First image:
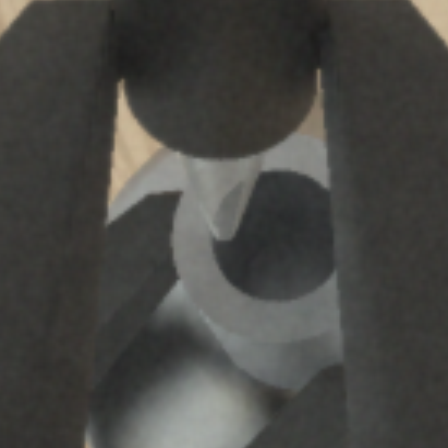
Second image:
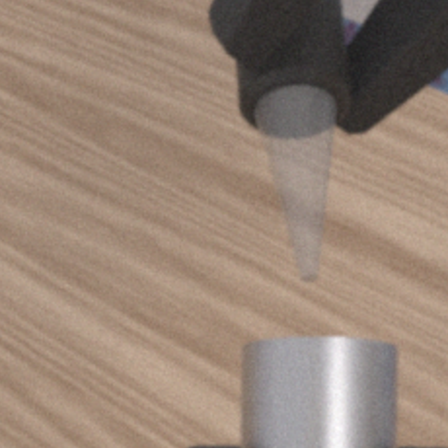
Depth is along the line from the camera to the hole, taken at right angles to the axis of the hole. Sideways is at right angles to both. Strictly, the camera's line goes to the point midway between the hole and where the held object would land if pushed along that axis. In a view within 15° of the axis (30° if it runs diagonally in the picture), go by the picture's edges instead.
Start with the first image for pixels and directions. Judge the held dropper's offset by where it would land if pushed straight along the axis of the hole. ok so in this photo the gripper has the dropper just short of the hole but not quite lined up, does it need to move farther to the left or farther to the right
farther to the right

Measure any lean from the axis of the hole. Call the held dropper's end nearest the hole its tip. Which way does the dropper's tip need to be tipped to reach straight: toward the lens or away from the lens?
Away from the lens, by 9°.

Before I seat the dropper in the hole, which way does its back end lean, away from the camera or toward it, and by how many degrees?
Away from the camera, by 9 degrees.

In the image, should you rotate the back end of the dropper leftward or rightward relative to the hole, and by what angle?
Leftward, 11°
